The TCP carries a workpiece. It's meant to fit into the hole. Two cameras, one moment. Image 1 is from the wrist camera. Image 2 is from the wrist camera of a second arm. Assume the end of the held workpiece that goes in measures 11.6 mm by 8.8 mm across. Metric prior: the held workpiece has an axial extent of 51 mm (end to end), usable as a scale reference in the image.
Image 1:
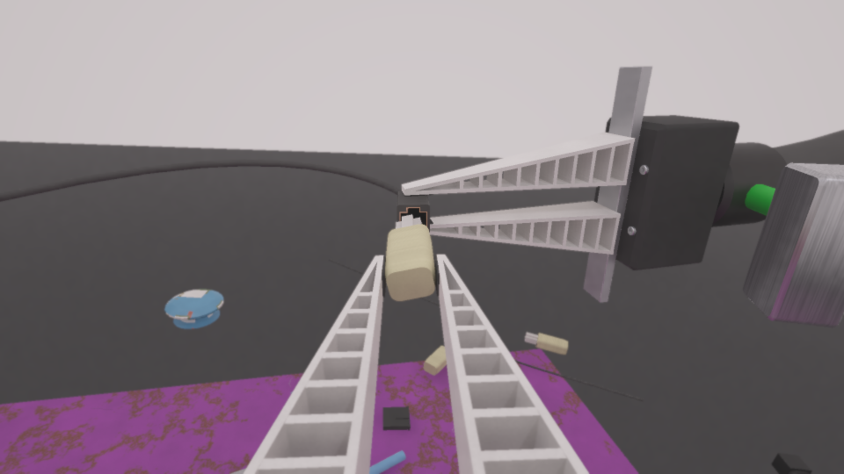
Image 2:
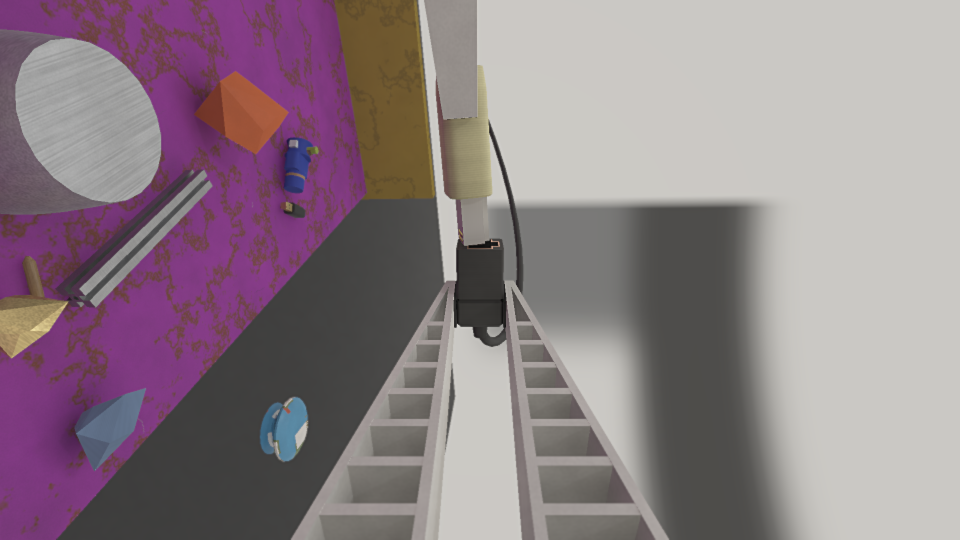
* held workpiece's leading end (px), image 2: (471, 241)
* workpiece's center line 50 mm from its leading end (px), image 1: (410, 282)
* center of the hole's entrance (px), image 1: (413, 219)
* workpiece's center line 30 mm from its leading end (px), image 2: (464, 145)
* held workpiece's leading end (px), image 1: (409, 225)
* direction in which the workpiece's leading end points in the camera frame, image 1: [-0.04, -0.43, 0.90]
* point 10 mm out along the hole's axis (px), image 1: (413, 227)

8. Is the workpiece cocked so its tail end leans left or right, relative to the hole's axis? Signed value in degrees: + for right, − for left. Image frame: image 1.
0
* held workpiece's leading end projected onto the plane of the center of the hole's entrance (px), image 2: (471, 242)
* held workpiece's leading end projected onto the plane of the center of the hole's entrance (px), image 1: (409, 225)
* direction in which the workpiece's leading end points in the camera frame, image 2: [0.07, 0.96, 0.29]

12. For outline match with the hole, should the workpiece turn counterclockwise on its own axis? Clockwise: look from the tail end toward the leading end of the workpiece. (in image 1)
no

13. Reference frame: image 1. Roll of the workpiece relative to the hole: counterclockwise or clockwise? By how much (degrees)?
counterclockwise, 11°
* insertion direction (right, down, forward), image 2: [0.00, 0.96, 0.29]

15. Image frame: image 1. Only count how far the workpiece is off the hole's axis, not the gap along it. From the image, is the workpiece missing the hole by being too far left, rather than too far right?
Yes

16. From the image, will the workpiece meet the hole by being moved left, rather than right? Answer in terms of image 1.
No

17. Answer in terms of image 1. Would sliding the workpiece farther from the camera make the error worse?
Yes
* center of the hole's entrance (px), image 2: (480, 244)

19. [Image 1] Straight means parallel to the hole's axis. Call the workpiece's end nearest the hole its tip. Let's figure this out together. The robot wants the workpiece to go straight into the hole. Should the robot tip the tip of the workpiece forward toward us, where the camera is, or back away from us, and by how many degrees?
Back away from us, 4 degrees.

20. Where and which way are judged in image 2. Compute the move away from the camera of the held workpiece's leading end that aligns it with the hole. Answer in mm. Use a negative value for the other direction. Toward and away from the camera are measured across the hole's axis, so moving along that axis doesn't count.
-1.9
